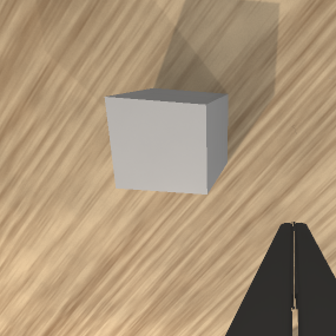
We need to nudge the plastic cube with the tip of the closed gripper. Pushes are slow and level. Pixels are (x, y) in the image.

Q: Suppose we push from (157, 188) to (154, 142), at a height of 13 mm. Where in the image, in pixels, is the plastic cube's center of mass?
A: (177, 136)

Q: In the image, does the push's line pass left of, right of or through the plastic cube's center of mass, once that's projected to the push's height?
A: Left of it

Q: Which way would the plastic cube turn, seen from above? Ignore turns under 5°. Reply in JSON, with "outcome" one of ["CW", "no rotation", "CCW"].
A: {"outcome": "CW"}
